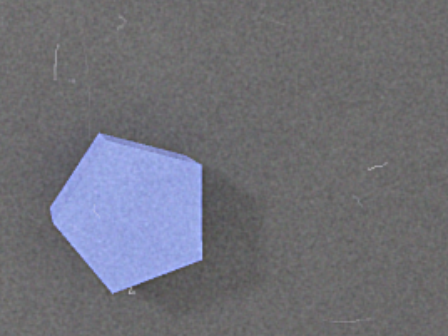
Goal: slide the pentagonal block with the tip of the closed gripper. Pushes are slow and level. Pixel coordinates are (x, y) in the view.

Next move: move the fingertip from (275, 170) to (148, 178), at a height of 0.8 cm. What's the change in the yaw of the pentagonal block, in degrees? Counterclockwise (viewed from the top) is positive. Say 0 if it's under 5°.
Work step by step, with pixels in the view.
In the view, it goes mostly left.
The center of mass is at (130, 210).
The push's line passes above the center of mass.
Pushing left, above the center of mass, turns it counterclockwise.
Answer: 22
